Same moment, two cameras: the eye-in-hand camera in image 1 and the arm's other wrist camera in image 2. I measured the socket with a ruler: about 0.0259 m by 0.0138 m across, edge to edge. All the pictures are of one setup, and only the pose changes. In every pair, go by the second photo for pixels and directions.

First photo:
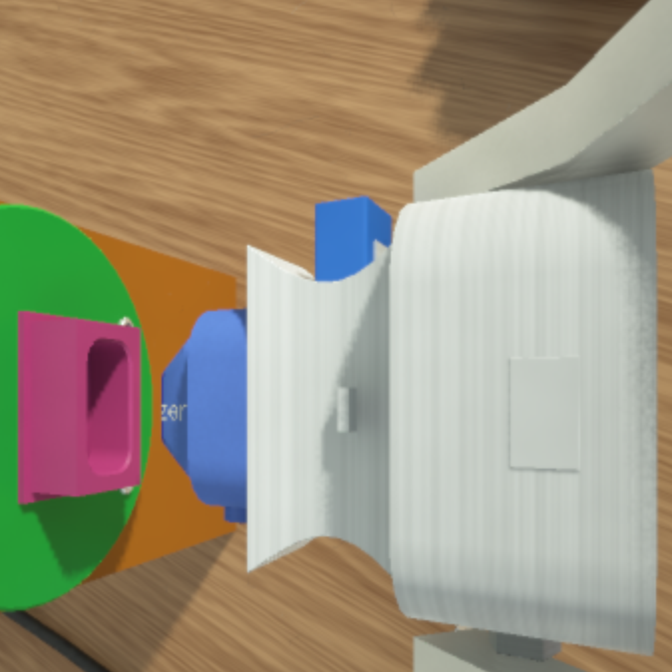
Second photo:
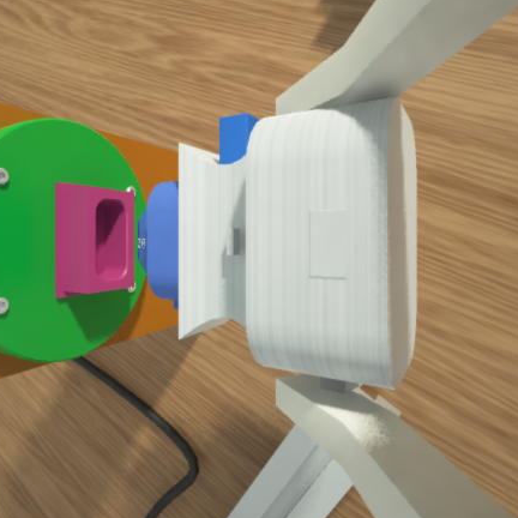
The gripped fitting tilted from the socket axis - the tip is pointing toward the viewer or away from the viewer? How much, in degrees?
0 degrees

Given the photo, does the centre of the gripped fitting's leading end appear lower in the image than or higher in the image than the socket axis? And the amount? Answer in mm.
0 mm

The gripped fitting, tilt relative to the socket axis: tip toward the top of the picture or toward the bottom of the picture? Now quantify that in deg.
0 degrees

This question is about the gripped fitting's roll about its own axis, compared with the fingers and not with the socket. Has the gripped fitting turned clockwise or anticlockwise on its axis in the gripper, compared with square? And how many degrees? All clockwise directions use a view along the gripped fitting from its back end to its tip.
0 degrees

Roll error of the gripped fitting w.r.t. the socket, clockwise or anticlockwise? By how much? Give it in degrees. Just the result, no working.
0 degrees

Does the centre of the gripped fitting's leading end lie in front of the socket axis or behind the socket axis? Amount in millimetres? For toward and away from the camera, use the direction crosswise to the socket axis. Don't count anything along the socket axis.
0 mm

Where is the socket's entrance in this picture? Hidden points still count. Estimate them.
(112,239)

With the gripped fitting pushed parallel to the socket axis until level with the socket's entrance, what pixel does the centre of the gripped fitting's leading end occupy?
(112,239)

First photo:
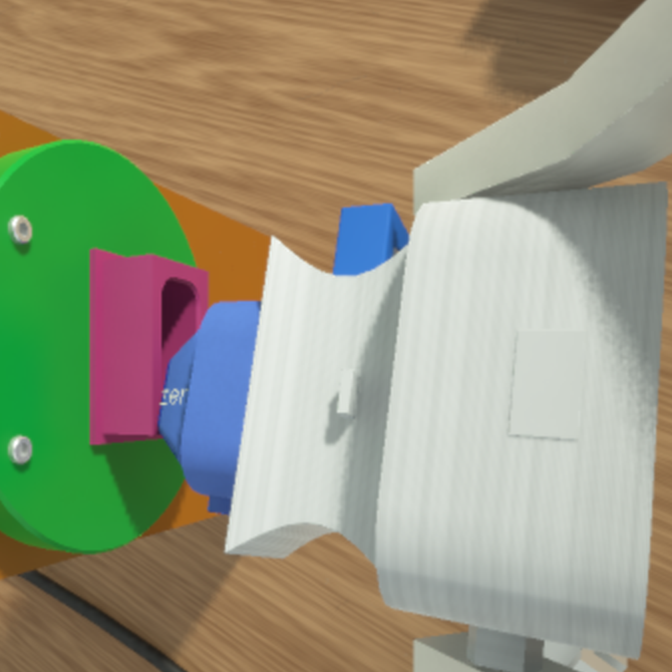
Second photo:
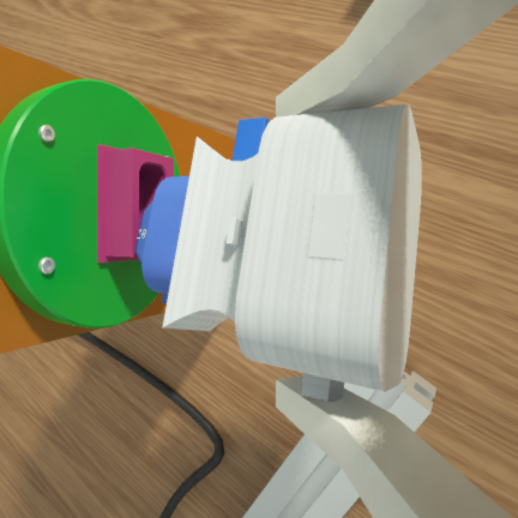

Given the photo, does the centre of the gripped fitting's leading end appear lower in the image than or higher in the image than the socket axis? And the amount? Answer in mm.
Lower, 10 mm

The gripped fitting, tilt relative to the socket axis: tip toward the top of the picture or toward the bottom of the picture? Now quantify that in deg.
Up, 3 degrees

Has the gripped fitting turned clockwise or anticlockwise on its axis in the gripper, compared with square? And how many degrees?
Clockwise, 13 degrees

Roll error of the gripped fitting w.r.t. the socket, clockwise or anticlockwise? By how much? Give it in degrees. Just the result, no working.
Clockwise, 13 degrees

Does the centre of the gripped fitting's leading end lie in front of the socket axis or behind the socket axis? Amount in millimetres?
In front, 6 mm

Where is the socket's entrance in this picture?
(154,204)

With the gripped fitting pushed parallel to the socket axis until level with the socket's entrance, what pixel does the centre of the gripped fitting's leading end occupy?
(143,234)
